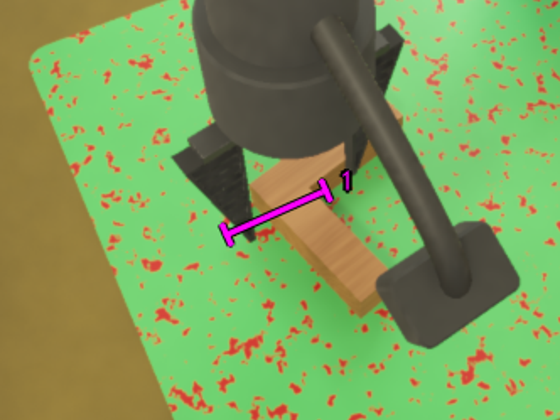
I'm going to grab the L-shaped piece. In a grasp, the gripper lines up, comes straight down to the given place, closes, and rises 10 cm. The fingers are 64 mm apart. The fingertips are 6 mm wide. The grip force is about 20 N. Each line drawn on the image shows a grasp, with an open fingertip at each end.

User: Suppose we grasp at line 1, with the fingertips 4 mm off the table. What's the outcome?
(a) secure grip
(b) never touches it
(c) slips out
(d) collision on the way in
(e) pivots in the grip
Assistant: d
